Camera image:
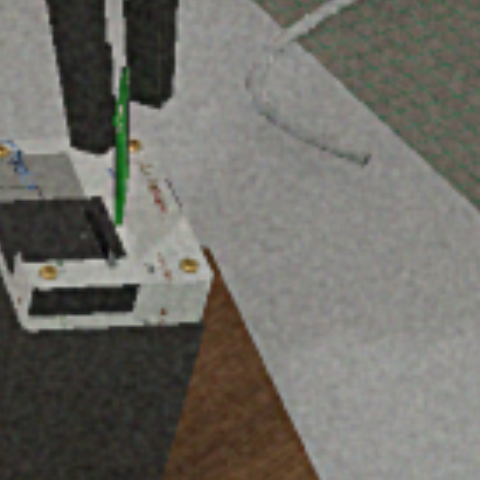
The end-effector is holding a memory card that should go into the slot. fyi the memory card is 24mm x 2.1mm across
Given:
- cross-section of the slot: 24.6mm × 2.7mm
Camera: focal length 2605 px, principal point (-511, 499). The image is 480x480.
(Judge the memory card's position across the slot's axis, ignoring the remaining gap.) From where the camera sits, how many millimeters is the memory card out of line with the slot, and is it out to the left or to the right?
3 mm, to the right
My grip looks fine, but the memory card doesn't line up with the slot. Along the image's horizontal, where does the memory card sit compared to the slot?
To the right of it.
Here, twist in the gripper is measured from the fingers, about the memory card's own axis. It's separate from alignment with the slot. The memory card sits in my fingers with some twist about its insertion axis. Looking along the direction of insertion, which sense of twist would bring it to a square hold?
Clockwise
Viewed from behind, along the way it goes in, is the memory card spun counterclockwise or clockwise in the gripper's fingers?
counterclockwise
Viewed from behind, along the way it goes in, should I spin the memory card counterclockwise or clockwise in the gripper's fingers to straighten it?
clockwise
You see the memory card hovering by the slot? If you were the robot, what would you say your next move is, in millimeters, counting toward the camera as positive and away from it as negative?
-3 mm
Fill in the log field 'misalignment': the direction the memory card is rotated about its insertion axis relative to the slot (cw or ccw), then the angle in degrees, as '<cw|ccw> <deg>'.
cw 20
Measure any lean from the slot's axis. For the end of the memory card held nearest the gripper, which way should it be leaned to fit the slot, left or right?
right
